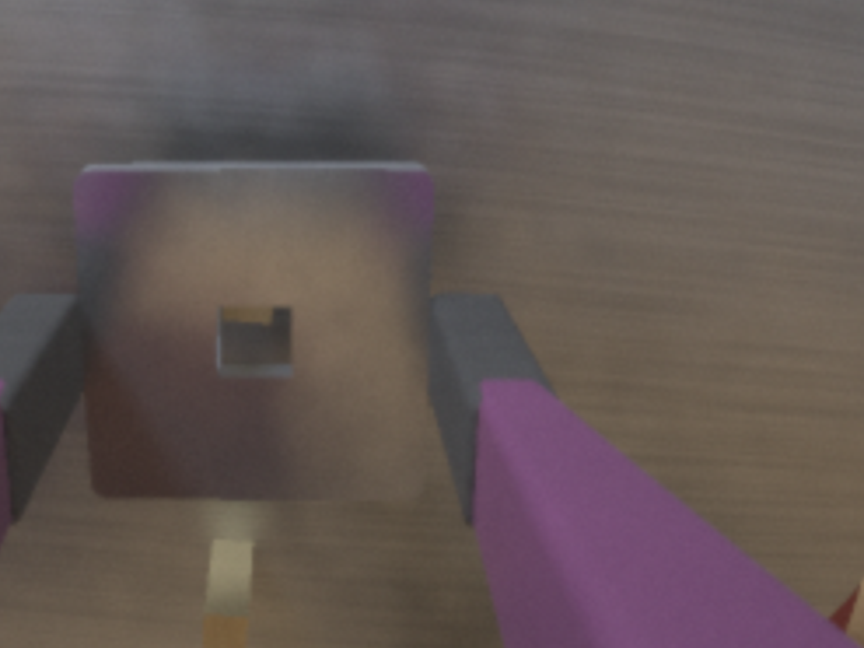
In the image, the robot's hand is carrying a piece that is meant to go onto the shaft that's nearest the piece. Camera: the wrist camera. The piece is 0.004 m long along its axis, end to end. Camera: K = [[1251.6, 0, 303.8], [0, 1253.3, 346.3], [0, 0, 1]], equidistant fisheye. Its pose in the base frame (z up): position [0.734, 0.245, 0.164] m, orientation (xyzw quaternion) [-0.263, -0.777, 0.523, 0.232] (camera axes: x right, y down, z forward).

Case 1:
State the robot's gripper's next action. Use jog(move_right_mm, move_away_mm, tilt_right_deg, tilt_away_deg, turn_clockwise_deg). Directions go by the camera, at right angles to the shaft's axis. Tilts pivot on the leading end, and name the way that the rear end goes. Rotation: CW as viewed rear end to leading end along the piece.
jog(-1.3, -3.1, 0, 1, 5)
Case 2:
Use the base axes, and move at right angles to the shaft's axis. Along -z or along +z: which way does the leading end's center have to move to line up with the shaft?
+z
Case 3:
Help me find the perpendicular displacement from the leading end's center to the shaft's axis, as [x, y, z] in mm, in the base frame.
[0.9, -0.8, 3.2]
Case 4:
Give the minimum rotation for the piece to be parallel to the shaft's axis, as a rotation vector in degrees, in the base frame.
[-1, 1, 0]
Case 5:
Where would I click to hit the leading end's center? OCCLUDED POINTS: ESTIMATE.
(255, 330)
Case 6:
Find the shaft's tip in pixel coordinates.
(248, 298)
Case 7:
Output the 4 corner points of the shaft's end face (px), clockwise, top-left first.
(225, 272), (275, 276), (271, 323), (222, 319)
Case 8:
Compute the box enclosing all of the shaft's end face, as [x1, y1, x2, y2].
[222, 272, 275, 323]
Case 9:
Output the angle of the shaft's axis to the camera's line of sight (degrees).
18°
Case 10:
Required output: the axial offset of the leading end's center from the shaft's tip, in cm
0.3 cm
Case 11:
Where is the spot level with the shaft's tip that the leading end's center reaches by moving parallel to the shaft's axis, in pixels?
(256, 322)
